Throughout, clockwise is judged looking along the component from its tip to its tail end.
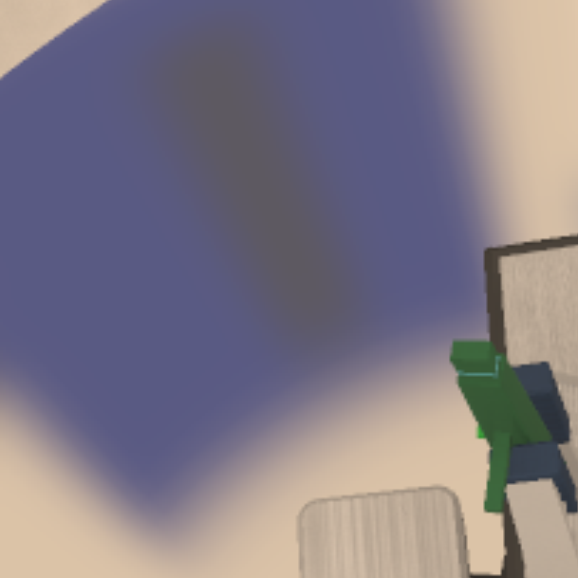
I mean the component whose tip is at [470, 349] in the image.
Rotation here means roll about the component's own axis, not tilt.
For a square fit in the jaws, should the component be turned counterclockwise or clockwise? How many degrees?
12° counterclockwise
